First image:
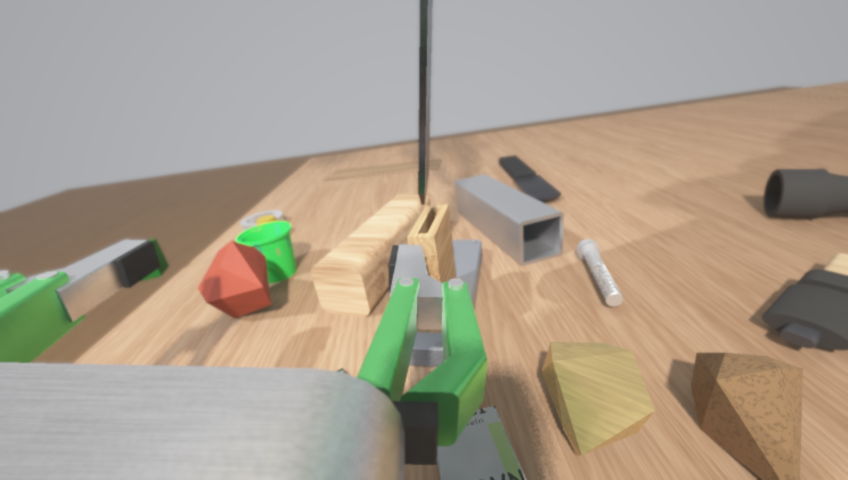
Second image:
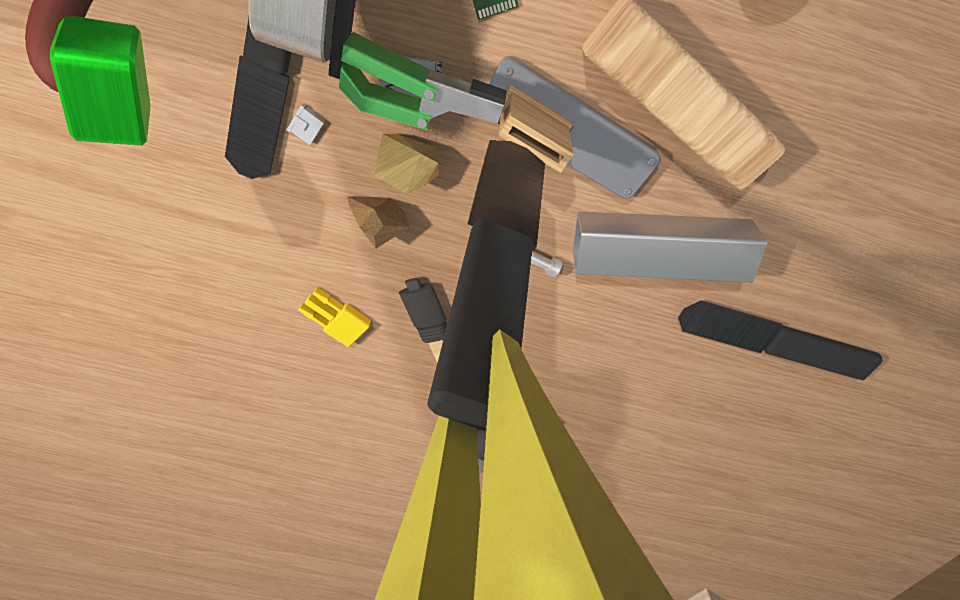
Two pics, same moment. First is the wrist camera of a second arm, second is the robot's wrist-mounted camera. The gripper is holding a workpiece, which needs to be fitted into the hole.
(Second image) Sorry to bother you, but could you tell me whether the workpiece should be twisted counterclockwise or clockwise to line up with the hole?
Clockwise

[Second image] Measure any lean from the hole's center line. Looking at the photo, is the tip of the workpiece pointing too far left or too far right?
It's pointing too far right.

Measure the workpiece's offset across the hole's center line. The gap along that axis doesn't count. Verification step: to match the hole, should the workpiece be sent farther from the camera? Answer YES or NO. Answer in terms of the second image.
YES

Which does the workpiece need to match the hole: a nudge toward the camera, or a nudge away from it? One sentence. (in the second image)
It needs a nudge away from the camera.

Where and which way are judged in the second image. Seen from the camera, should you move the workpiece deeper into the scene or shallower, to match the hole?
Deeper

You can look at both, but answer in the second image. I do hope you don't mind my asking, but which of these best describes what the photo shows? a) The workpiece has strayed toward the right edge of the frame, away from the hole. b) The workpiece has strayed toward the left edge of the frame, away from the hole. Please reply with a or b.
b

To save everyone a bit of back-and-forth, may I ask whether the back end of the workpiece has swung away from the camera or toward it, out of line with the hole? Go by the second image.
Away

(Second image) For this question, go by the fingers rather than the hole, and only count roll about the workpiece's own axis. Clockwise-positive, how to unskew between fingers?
+18°

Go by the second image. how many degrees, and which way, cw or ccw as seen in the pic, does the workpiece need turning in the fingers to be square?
18° cw

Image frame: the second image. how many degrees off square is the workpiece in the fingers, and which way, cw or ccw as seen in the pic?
18° ccw
